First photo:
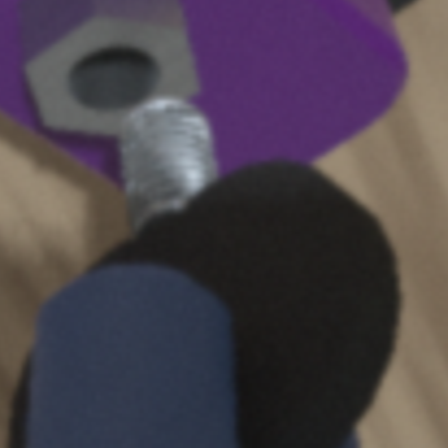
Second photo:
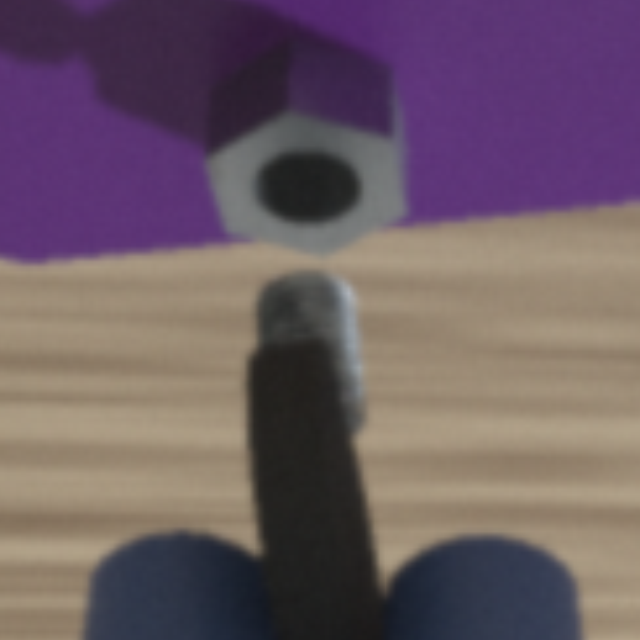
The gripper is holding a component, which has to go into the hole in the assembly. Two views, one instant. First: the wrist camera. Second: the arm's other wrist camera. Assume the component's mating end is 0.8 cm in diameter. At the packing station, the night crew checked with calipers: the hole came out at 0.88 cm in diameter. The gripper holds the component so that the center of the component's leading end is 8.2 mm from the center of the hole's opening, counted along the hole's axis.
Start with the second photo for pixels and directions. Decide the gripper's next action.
Swing the component's back end 5° to the left, pivoting on its tip. Move the component 0.0039 m toward the viewer. Then slide it straight in.
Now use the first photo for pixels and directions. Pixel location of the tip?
(163, 130)
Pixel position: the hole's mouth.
(113, 78)
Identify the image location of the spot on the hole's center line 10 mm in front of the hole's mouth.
(127, 165)
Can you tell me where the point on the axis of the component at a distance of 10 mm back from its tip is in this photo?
(176, 219)
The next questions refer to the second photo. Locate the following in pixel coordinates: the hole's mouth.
(307, 188)
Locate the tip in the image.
(304, 300)
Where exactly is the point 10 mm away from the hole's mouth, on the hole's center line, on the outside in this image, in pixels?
(305, 285)
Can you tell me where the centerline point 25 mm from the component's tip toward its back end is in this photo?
(328, 581)
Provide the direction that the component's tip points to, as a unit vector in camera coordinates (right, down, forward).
[-0.06, -0.75, 0.66]
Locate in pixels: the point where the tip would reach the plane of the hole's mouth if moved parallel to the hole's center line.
(306, 221)
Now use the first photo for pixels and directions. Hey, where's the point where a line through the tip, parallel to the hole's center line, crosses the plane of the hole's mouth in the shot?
(150, 60)
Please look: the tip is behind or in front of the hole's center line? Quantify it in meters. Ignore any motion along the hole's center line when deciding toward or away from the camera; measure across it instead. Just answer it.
In front, 0.0015 m
